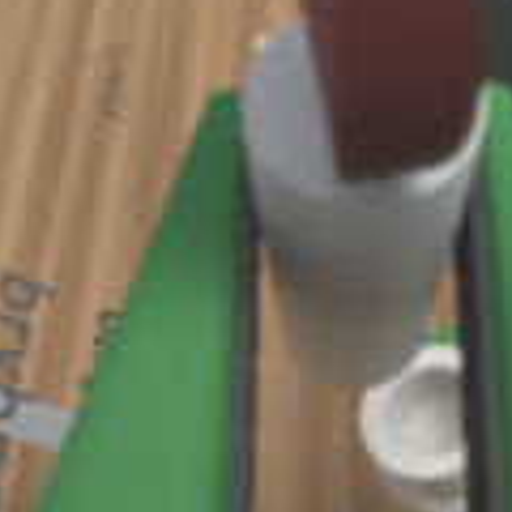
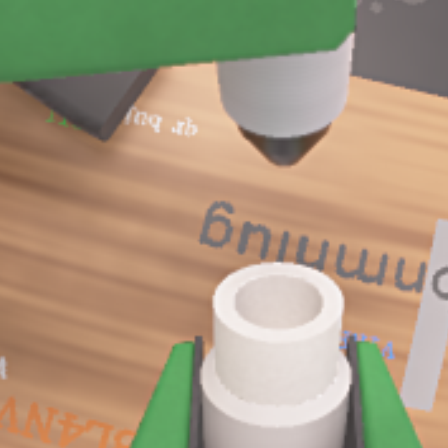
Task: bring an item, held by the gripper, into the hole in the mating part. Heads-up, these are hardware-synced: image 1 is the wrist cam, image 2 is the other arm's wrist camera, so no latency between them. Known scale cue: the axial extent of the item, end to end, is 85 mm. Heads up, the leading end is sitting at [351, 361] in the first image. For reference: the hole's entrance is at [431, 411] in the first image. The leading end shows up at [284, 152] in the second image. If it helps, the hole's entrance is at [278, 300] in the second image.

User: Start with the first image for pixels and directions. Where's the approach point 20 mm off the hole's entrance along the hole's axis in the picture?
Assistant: [368, 333]
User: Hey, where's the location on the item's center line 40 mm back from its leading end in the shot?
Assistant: [364, 102]
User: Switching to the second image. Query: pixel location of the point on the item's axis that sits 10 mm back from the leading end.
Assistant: [283, 70]
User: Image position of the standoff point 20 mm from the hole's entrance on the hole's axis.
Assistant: [282, 117]
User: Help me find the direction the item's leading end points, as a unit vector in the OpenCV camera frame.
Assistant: [0.07, 0.78, 0.62]
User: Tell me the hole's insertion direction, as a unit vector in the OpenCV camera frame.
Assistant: [0.02, 0.93, 0.36]
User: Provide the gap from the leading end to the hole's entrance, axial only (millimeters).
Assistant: 15 mm
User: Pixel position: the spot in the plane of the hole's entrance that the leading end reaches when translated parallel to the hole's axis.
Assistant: [281, 282]
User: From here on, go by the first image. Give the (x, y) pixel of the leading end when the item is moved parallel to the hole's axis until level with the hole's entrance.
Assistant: [399, 416]
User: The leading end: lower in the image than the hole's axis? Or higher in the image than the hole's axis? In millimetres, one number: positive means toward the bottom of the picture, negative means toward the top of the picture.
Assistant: 0
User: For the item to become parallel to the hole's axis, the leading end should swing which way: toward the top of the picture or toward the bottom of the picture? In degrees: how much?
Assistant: 0°
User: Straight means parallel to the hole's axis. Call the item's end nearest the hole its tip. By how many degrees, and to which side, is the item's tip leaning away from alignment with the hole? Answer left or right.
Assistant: 18 degrees, left
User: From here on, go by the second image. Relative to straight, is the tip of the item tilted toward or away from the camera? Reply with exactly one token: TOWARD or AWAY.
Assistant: AWAY
